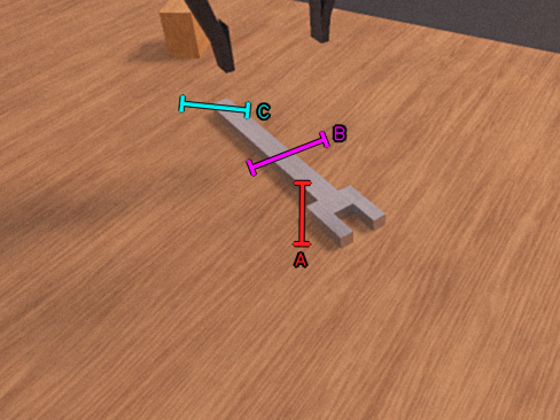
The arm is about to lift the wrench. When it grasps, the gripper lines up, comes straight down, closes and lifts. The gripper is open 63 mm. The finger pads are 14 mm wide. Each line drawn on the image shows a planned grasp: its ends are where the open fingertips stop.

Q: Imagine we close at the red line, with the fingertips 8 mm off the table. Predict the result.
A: A finger hits the wrench on the way in.
